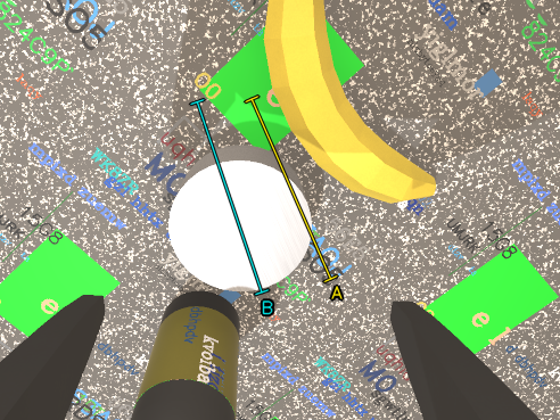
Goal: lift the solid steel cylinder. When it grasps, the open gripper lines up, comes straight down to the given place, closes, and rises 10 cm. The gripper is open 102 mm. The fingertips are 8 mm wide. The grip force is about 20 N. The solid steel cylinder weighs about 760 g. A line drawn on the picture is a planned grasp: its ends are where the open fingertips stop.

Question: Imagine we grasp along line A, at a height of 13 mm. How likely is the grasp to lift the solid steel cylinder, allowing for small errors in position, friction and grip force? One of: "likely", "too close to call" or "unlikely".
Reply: unlikely
